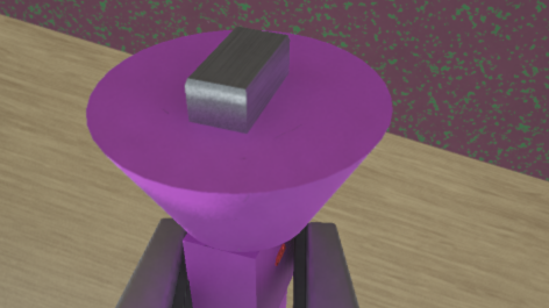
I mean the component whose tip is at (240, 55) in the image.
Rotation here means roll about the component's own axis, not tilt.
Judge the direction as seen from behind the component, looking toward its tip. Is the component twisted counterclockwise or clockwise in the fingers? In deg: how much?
Counterclockwise, 17°
